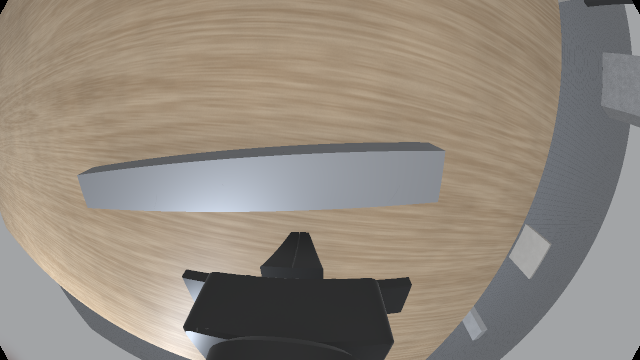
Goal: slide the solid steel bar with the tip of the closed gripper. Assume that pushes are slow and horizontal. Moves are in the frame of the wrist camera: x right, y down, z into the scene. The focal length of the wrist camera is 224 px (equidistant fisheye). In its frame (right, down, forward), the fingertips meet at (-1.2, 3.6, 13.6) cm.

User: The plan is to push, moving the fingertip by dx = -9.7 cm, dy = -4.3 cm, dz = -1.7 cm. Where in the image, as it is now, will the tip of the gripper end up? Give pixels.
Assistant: (153, 169)

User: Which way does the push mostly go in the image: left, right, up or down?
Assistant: left

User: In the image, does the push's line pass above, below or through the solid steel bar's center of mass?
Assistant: Below it

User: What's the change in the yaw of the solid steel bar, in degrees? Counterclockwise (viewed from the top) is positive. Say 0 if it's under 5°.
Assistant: -9

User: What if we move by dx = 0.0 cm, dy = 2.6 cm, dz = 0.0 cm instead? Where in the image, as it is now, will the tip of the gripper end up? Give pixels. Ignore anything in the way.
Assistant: (300, 275)
